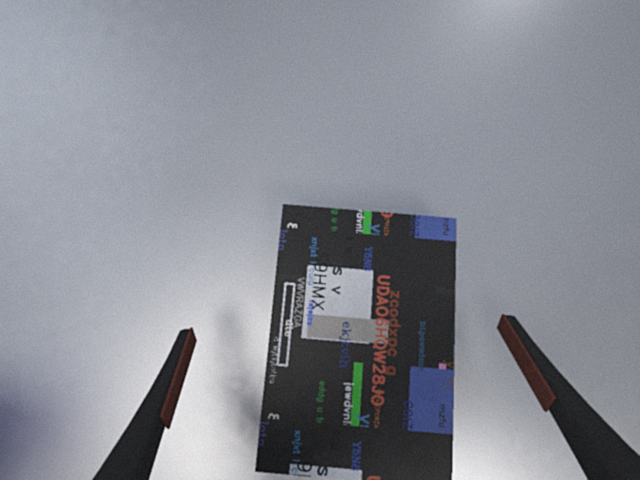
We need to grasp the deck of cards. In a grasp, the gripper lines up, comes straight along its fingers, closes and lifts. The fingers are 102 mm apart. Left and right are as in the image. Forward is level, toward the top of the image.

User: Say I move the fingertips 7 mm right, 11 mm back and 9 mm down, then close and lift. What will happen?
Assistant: It's held firmly, and lifts cleanly.
